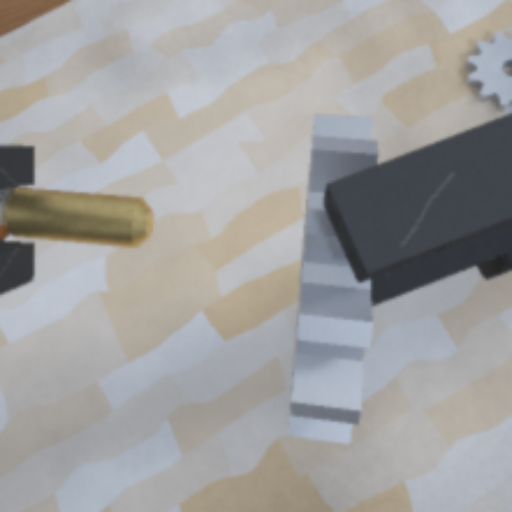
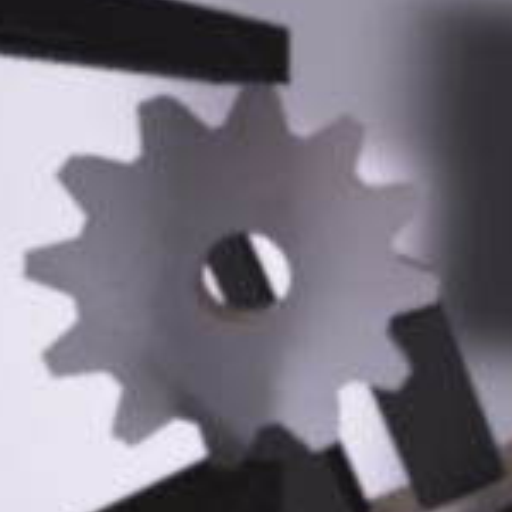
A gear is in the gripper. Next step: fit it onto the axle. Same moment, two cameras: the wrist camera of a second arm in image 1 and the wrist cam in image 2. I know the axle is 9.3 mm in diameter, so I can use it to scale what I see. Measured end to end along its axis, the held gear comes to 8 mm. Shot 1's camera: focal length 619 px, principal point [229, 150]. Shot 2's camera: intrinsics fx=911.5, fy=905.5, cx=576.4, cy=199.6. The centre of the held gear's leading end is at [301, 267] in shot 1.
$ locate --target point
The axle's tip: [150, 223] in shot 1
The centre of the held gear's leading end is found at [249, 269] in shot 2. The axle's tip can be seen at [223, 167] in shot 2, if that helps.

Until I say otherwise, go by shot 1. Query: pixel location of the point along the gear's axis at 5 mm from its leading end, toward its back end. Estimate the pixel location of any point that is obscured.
[334, 270]
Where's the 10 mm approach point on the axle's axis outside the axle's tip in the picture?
[204, 228]
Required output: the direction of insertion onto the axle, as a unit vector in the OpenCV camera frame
[-0.99, -0.07, 0.12]
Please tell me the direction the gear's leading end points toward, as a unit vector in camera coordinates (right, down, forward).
[-0.99, -0.08, 0.12]
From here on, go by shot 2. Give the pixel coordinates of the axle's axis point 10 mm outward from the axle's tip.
[212, 168]
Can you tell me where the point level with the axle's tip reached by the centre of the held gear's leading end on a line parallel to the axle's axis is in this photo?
[271, 246]
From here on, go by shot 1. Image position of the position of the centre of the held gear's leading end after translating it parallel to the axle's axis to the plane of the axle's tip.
[126, 250]
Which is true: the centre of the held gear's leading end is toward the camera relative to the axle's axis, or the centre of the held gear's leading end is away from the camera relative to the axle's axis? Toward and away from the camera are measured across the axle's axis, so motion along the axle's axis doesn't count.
Toward
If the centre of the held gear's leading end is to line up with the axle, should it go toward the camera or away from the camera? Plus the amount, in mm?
Away, 13.5 mm
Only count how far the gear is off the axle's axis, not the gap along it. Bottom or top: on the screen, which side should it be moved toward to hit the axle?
top
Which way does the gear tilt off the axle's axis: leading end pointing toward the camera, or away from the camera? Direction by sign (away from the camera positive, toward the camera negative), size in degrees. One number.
0
